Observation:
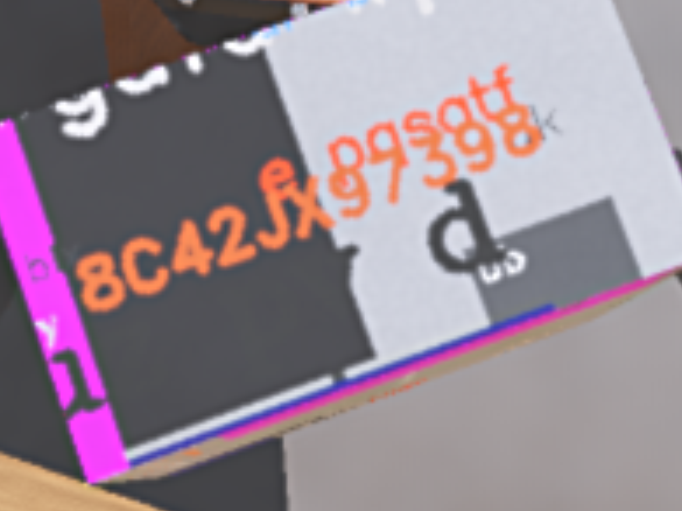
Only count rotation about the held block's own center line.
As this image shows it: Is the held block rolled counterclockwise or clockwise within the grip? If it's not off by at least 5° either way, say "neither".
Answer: counterclockwise
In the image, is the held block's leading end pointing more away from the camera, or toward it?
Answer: away
